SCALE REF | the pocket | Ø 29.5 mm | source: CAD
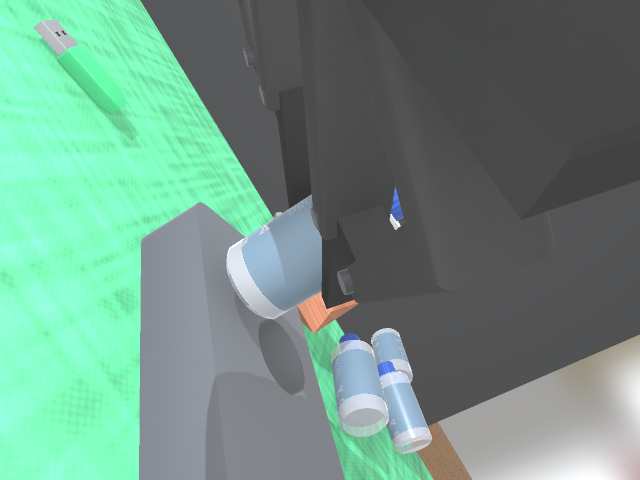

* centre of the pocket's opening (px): (282, 355)
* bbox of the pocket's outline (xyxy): [258, 318, 304, 395]
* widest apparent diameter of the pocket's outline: 84 px
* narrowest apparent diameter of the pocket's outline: 34 px
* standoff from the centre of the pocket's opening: 6.6 mm
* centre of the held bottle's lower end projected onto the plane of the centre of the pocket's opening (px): (234, 293)

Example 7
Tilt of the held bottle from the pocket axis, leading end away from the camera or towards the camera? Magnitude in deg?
away, 1 degree

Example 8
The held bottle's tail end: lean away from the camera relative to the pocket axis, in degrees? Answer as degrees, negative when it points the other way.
-1

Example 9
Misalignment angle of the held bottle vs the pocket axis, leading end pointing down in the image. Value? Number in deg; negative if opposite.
2

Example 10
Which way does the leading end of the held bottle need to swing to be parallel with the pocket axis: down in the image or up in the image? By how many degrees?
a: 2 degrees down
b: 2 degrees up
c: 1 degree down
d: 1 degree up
b

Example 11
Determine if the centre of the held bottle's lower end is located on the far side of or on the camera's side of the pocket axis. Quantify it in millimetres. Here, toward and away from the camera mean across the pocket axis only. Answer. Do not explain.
camera's side, 12.4 mm

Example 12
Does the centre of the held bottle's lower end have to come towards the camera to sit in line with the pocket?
no
